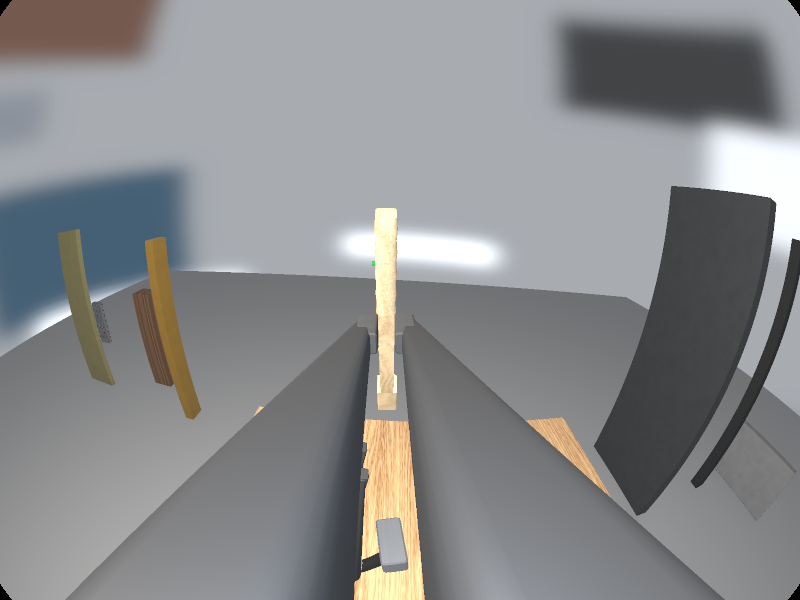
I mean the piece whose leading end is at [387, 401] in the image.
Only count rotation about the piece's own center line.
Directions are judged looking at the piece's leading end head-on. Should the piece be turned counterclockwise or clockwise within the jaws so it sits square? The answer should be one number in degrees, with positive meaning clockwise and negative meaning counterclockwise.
-0.1
